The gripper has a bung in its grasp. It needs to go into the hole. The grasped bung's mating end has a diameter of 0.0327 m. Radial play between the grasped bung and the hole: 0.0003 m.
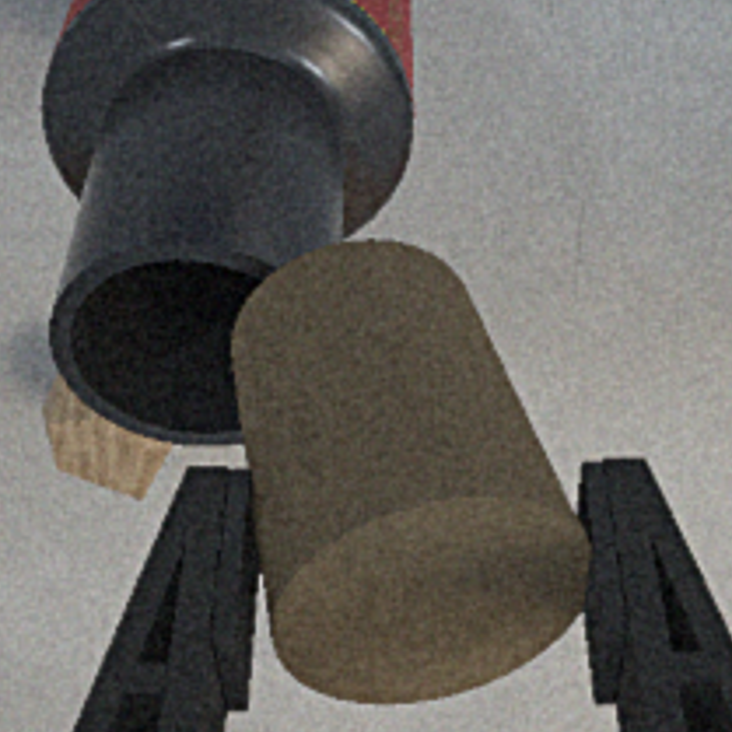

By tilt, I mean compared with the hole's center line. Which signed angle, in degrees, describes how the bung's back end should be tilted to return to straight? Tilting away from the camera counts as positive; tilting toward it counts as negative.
+4.9°
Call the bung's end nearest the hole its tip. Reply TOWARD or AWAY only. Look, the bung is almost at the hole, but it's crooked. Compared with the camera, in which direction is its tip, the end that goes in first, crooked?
AWAY
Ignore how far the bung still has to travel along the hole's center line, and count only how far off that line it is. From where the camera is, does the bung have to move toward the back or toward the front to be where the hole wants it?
back
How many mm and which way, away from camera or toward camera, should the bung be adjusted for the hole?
10.6 mm away from the camera.
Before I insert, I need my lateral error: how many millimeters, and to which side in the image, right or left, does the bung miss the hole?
20.8 mm, right
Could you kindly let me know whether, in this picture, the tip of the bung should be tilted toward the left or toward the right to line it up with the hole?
The tip should be tilted toward the right.
